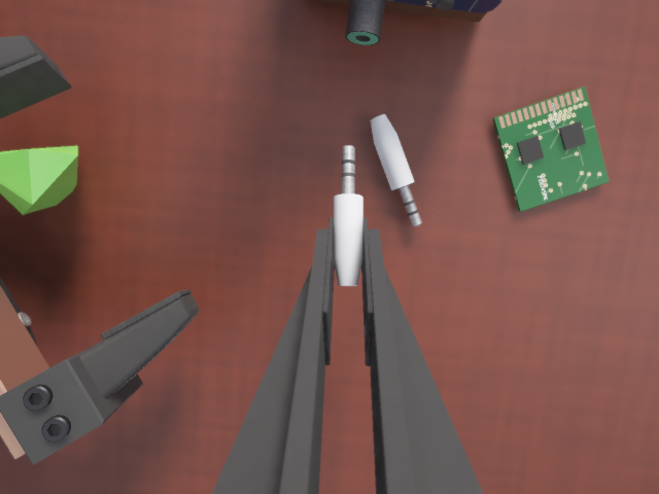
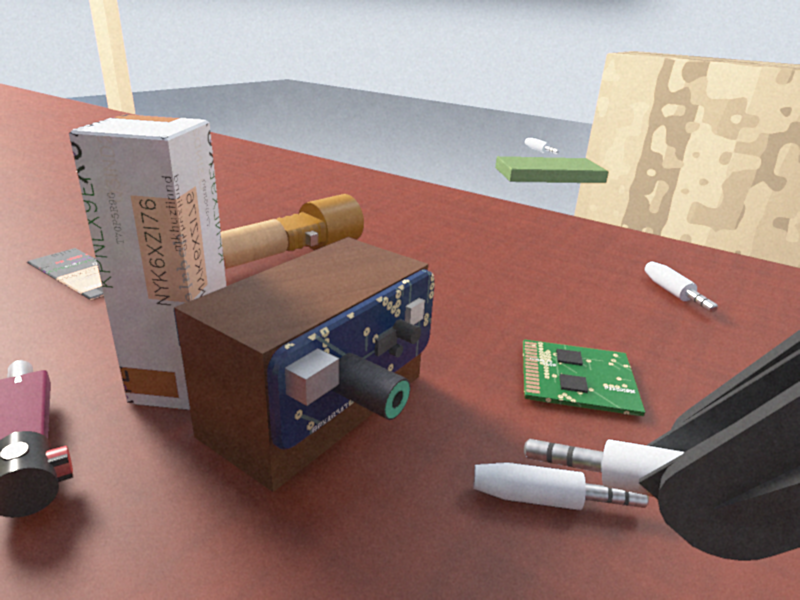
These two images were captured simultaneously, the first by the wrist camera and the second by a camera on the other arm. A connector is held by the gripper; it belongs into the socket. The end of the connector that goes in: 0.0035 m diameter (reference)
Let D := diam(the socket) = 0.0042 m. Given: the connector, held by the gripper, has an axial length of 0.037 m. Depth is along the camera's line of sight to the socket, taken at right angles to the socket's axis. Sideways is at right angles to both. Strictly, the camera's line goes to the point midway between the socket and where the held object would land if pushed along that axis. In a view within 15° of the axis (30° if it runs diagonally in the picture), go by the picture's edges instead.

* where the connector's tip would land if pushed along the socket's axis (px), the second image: [397, 386]
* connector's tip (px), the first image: [348, 146]
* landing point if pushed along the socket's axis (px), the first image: [362, 32]
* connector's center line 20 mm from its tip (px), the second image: [645, 470]
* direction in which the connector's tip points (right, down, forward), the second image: [-0.85, -0.04, 0.52]
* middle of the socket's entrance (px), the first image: [362, 38]
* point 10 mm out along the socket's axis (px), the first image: [357, 77]
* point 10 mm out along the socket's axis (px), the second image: [437, 419]

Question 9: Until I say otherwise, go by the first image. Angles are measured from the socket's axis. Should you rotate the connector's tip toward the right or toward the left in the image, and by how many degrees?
Toward the right, 7°

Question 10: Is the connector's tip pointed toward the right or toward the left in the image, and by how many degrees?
Toward the left, 7°
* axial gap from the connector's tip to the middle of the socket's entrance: 2.91 cm
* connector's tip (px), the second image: [526, 448]

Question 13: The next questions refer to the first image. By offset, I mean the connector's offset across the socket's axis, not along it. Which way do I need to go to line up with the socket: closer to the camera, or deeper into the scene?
Deeper into the scene.

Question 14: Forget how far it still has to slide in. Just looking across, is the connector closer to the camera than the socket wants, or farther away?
closer
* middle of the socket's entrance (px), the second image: [397, 399]
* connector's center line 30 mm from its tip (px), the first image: [347, 257]

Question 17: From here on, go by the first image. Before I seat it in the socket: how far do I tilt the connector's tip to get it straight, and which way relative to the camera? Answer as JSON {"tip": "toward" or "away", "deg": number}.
{"tip": "toward", "deg": 14}

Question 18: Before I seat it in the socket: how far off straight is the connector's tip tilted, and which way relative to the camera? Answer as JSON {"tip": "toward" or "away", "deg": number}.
{"tip": "away", "deg": 14}

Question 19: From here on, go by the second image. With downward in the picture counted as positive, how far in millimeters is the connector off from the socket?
-2.4 mm

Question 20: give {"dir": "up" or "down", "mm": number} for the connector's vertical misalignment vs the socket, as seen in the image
{"dir": "up", "mm": 2.4}
